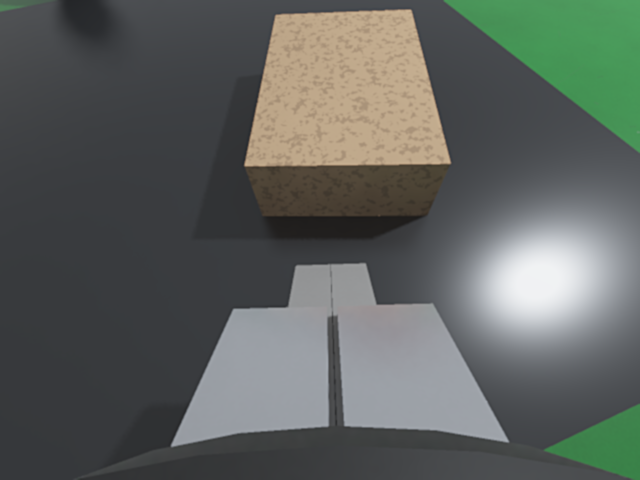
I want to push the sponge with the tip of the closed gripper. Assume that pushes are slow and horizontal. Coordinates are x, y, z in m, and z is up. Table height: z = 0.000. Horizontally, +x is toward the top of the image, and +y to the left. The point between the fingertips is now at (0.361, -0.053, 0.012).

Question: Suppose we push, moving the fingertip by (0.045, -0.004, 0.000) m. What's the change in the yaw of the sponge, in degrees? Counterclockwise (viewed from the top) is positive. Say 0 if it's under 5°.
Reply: 0
